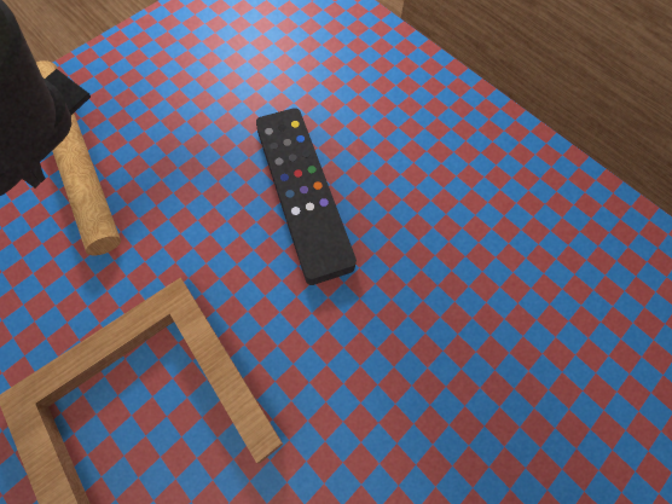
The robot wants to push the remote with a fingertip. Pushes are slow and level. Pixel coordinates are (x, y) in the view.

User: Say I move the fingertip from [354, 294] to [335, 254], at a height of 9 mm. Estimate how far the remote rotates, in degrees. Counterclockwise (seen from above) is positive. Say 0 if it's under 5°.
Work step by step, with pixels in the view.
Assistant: In the view, it goes mostly up.
The center of mass is at [302, 190].
The push's line passes through the center of mass.
Pushing up, through the center of mass, slides it with almost no turn.
Answer: 0
